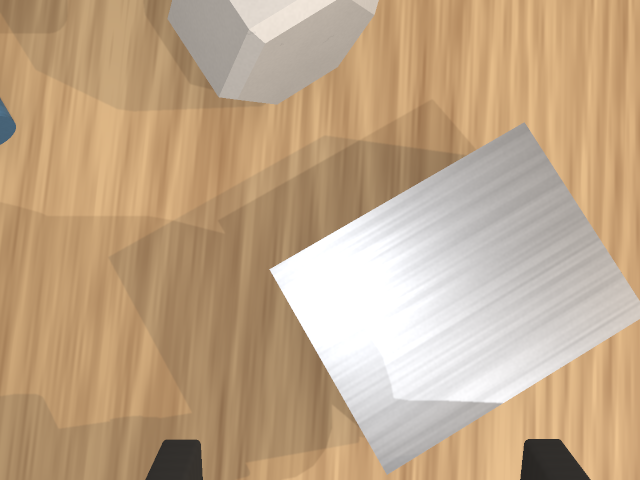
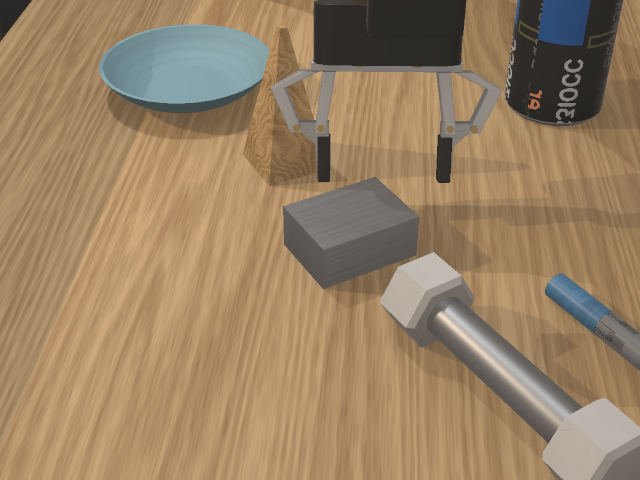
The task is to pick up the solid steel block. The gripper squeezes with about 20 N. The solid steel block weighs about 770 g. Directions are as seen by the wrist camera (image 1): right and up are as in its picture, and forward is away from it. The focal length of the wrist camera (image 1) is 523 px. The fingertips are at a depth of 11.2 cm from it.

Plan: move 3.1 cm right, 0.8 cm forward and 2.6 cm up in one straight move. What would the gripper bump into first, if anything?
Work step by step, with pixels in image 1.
Path of the gripper's tip: (362, 463) to (495, 334)
Height above the table: 2.8 cm to 2.3 cm
After 3.3 cm, a finger hits the solid steel block at (314, 339).
Answer: The solid steel block

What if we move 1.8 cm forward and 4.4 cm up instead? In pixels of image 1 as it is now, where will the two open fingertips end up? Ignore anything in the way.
(219, 253) and (492, 254)

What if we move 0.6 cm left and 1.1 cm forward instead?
(188, 444) and (478, 443)

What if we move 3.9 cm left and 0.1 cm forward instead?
(19, 462) and (337, 462)
